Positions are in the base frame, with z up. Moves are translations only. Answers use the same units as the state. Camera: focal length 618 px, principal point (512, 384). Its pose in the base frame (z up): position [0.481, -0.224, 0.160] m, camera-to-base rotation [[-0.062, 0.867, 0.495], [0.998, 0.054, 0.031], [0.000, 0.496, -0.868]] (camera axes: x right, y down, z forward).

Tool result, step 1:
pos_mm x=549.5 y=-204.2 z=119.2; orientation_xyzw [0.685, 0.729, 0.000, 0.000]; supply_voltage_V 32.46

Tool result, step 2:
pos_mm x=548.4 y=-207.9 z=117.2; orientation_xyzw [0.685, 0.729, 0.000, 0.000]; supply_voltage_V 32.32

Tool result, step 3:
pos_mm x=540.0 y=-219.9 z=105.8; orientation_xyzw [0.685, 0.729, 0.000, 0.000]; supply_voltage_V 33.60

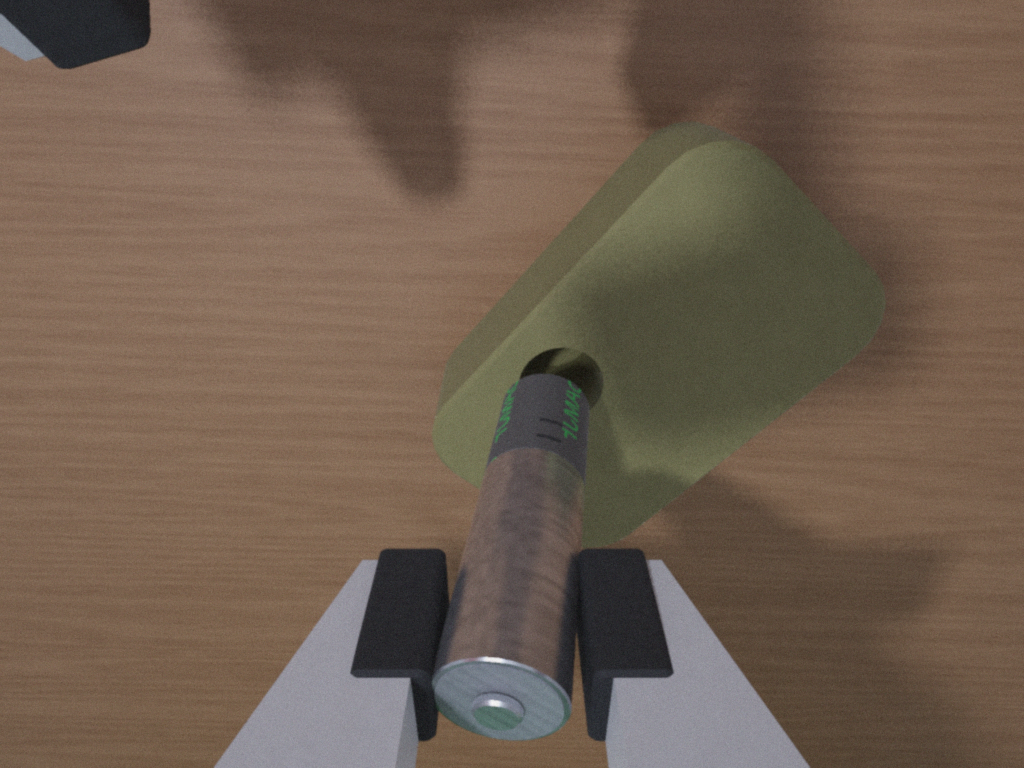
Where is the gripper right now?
x=540.0 y=-219.9 z=105.8
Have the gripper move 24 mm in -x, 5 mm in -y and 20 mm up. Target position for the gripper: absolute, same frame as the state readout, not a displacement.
x=516.0 y=-224.9 z=125.8
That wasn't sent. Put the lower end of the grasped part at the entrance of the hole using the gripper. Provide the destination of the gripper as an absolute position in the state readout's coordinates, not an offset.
x=540.7 y=-216.7 z=96.4
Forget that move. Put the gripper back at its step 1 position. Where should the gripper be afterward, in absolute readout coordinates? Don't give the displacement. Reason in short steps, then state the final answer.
Now at x=540.0 y=-219.9 z=105.8
Move by x=9.5 y=15.7 z=13.4
x: 540.0 + 9.5 = 549.5
y: -219.9 + 15.7 = -204.2
z: 105.8 + 13.4 = 119.2
Answer: x=549.5 y=-204.2 z=119.2
